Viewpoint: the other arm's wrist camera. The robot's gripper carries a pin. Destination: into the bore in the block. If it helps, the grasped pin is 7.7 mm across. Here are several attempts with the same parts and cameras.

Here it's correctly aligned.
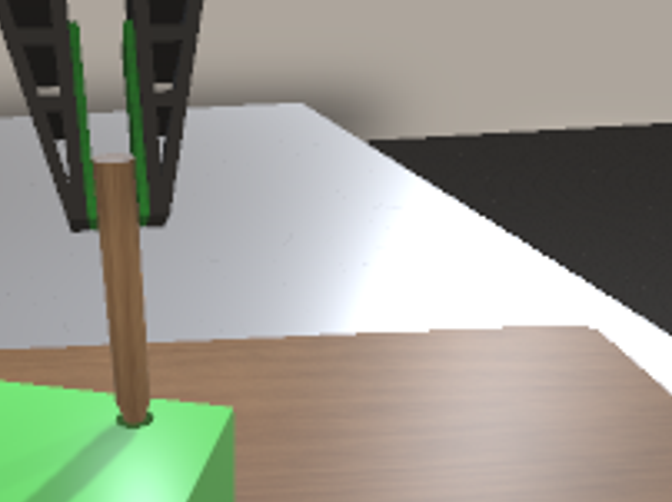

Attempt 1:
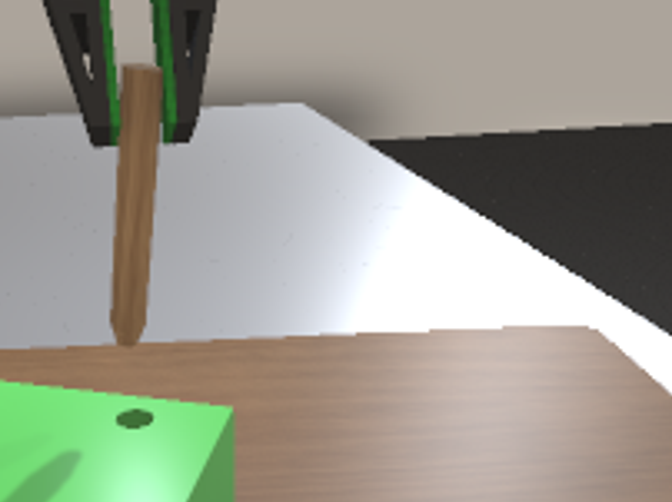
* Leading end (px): (126, 342)
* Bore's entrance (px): (134, 418)
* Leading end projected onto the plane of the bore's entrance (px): (131, 400)
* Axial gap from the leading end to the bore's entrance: 14.4 mm

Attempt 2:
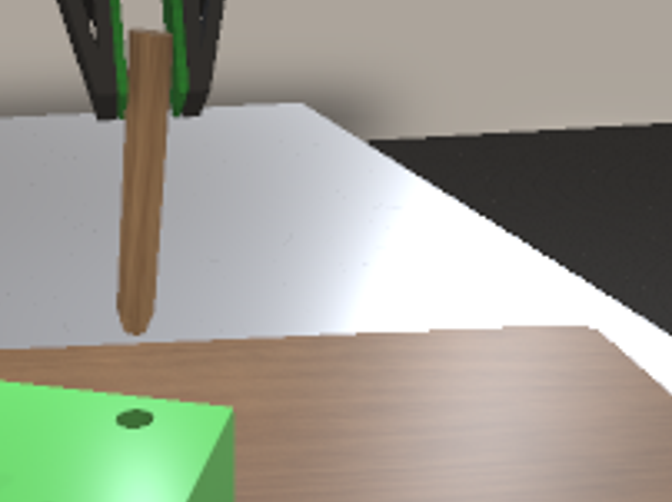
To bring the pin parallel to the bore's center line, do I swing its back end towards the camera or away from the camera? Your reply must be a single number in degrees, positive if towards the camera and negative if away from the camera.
0
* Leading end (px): (134, 330)
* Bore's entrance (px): (134, 418)
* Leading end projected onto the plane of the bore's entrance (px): (141, 417)
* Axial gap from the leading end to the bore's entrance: 20.7 mm

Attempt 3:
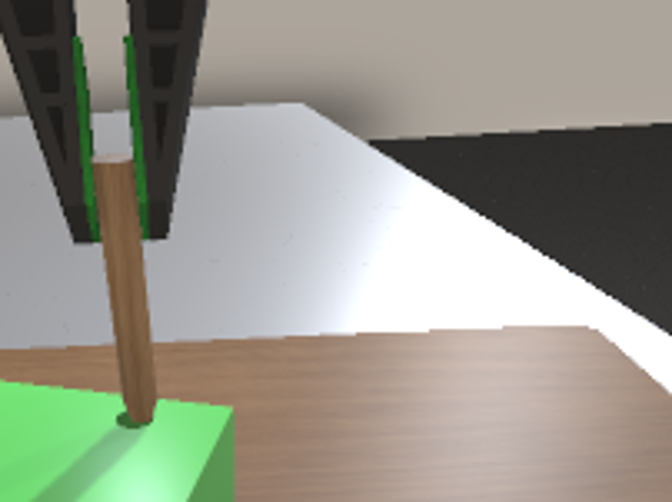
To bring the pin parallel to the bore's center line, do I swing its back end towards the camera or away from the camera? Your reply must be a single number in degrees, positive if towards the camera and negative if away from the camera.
0
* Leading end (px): (142, 417)
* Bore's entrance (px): (134, 418)
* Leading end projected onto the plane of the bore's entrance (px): (142, 418)
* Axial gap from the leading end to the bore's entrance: 0.2 mm

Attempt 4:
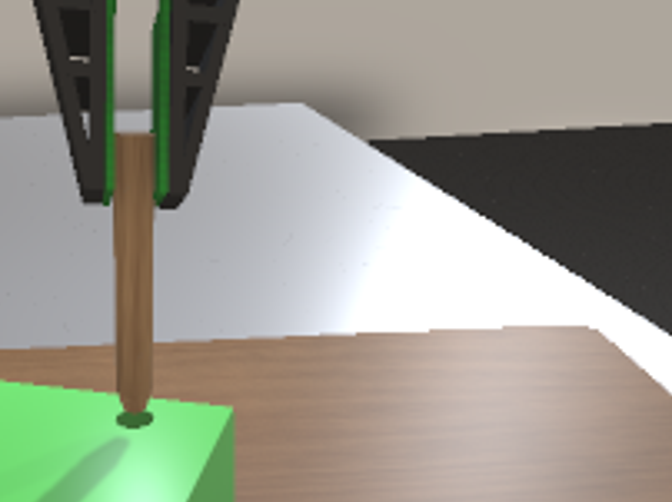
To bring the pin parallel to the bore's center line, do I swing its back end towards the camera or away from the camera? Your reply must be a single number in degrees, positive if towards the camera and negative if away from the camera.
+6
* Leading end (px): (134, 408)
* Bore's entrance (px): (134, 418)
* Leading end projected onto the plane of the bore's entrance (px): (135, 426)
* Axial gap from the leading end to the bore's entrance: 4.4 mm

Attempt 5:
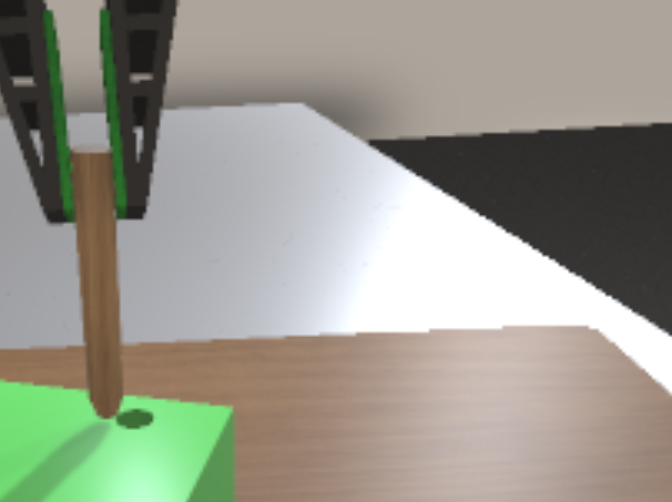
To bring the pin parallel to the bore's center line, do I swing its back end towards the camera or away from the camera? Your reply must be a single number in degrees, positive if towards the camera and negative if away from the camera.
+1
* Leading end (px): (107, 413)
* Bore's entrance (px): (134, 418)
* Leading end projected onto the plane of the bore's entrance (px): (107, 420)
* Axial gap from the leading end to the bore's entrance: 1.8 mm
